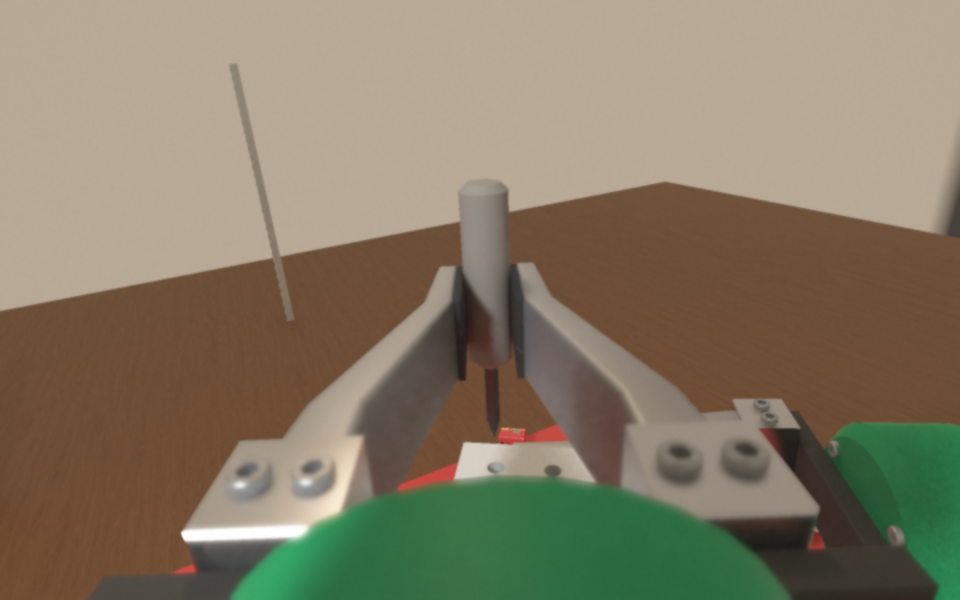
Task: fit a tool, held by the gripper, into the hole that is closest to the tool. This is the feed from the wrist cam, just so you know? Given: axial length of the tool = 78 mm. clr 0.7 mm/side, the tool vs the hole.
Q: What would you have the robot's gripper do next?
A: It's lined up and straight, so slide it straight in.
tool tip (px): (494, 436)
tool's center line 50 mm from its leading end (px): (487, 284)
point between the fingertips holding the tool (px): (488, 301)
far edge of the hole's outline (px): (495, 461)
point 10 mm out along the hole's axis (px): (494, 441)
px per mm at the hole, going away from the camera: 2.1
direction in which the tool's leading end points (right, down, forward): [0.05, 0.92, 0.39]
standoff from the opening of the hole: 11.9 mm
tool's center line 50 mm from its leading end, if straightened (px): (487, 284)
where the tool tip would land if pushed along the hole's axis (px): (495, 467)
